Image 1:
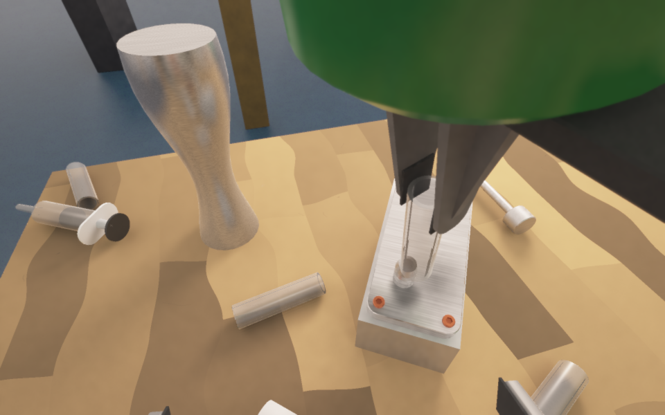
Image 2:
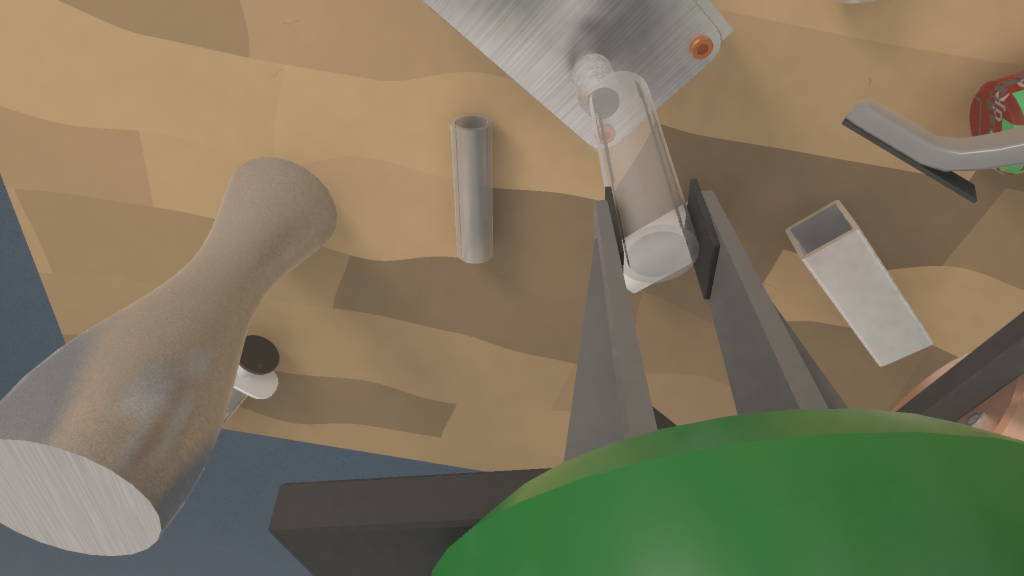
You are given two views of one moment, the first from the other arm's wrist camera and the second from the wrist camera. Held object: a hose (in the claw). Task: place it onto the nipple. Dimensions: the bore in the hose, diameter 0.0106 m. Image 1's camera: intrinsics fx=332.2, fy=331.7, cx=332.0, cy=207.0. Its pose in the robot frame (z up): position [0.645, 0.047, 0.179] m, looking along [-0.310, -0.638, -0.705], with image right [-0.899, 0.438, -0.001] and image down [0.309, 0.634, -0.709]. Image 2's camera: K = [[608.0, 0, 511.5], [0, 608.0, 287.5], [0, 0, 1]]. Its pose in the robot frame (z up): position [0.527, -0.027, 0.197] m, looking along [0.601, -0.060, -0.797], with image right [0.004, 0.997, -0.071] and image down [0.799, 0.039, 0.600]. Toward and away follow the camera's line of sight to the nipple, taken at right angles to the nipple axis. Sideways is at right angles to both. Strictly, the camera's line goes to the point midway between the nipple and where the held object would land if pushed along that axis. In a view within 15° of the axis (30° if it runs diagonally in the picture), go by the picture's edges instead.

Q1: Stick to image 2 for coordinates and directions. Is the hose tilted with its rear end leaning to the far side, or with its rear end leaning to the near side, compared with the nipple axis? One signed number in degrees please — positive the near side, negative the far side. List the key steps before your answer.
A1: Leading end at (619, 98)
50 mm back along its center line: (656, 247)
If it were straight, that would be at (675, 238)
The difference has a component of 2.7 px to the far side
At about 4.28 px/mm, that's 2.7 / 4.28 = 0.6 mm
Its rear end leans asin(0.6 / 50) = 1° that way, so its leading end points to the near side
So: -1
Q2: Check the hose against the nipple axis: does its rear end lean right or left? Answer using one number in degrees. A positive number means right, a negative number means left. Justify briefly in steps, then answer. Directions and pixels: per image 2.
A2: Leading end at (619, 98)
50 mm back along its center line: (656, 247)
If it were straight, that would be at (675, 238)
The difference has a component of 20.9 px left
At about 6.1 px/mm, that's 20.9 / 6.1 = 3.4 mm
Its rear end leans asin(3.4 / 50) = 4° that way, so its leading end points right
So: -4
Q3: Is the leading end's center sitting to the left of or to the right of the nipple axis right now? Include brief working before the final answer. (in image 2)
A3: Leading end at (619, 98), nipple at (602, 103)
Gap along the axis ≈ 1.0 mm
Pushed straight on, it lands at (618, 96)
Its miss has a component of 17.4 px right
Scale that way ≈ 4.51 px/mm
Offset = 17.4 / 4.51 = 3.9 mm
So: right
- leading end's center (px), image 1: (415, 267)
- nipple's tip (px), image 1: (407, 263)
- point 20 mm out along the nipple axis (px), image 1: (414, 241)
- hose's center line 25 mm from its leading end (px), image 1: (421, 237)
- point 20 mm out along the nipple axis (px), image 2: (618, 150)
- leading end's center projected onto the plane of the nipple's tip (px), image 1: (415, 268)
